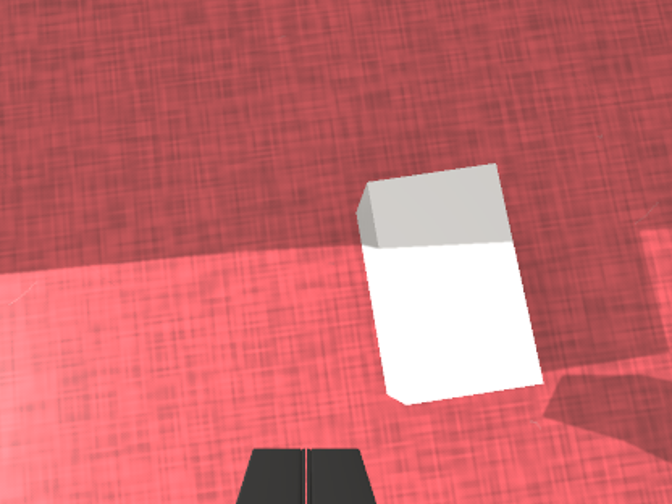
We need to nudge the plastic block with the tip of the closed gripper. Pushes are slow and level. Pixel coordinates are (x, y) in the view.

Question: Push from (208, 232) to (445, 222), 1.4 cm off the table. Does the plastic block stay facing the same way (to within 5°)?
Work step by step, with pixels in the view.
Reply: In the view, it goes mostly right.
The center of mass is at (437, 286).
The push's line passes above the center of mass.
Pushing right, above the center of mass, turns it clockwise.
Answer: No.
